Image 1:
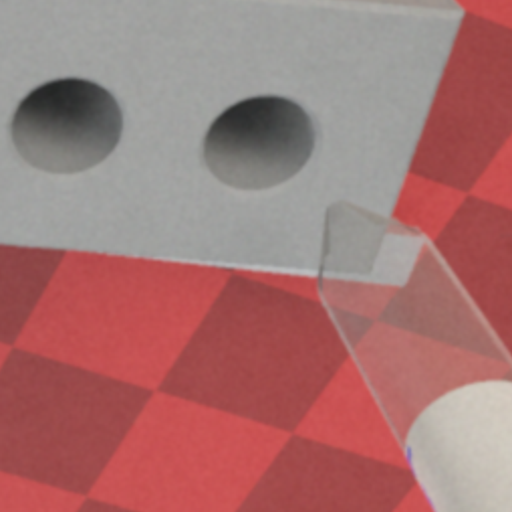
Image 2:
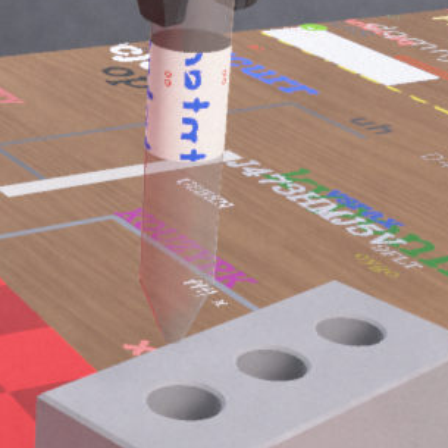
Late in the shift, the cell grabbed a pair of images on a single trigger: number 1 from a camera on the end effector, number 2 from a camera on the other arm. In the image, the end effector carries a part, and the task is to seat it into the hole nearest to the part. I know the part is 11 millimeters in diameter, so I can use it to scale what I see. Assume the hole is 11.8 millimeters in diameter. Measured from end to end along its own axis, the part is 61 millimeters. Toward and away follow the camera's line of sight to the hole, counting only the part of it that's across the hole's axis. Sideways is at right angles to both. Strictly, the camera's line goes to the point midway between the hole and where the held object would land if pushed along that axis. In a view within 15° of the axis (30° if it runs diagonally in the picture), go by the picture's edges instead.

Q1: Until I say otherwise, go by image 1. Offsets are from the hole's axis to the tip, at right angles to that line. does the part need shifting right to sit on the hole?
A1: no

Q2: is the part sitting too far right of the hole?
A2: yes

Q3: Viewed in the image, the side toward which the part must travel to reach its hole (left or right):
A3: Left

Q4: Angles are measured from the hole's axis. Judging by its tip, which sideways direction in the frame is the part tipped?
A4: Left
